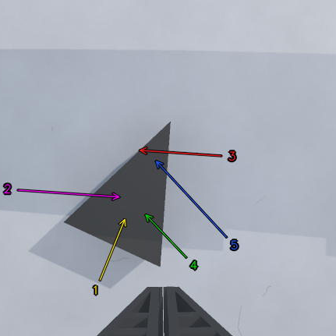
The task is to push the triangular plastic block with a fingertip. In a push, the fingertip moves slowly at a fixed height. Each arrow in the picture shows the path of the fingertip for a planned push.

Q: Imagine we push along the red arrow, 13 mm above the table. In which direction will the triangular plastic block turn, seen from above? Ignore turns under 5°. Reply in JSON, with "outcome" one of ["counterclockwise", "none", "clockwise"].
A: {"outcome": "counterclockwise"}
